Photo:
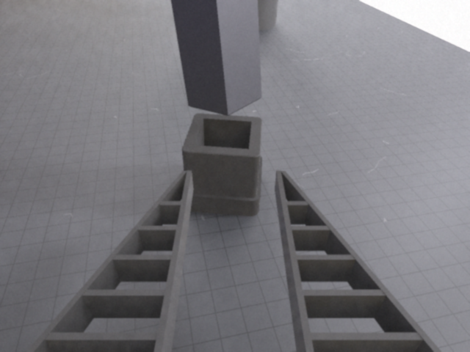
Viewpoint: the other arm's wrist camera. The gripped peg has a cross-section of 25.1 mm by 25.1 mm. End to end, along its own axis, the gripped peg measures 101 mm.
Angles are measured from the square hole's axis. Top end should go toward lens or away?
toward
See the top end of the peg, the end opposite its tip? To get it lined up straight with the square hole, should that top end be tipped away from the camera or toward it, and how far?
Toward the camera, 7.3 degrees.
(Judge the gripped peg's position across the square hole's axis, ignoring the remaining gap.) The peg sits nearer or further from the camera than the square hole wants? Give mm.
Further, 3.4 mm.
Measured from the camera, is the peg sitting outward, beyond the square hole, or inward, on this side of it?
Outward
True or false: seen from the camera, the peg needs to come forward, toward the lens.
True
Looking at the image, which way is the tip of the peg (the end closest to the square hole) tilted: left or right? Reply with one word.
right
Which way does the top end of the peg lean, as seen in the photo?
Left
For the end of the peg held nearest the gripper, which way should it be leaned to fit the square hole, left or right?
right
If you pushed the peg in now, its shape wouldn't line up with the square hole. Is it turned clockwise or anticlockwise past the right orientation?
It's turned clockwise past it.
